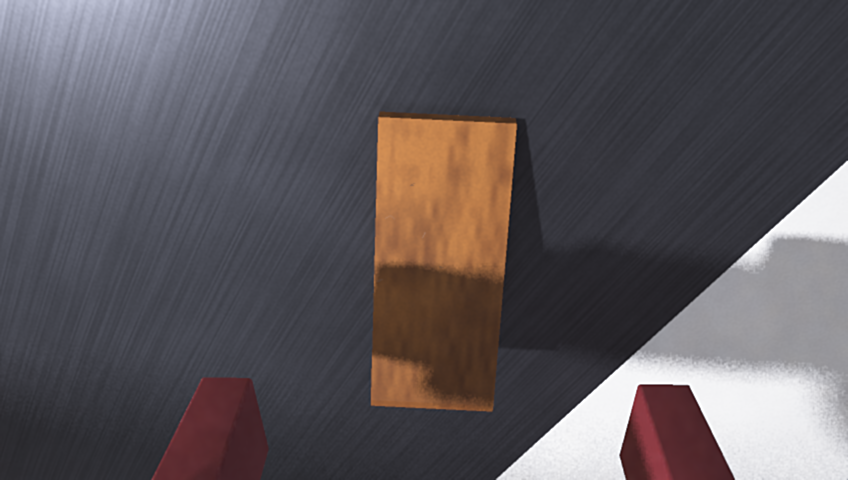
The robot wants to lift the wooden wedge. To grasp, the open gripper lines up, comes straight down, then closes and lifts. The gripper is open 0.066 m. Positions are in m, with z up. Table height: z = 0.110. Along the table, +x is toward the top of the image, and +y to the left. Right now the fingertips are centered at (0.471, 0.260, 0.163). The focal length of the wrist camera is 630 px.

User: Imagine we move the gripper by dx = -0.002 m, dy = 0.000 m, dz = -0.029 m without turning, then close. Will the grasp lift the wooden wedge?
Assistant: No.

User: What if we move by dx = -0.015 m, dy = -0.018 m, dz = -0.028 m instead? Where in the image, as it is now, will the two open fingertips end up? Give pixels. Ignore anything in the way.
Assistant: (377, 362) and (666, 366)

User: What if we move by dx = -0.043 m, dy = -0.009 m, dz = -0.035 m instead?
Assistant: (350, 418) and (601, 422)

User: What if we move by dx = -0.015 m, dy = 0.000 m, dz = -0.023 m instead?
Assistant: (295, 378) and (591, 382)

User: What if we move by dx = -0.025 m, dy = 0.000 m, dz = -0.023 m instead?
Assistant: (301, 407) and (583, 412)
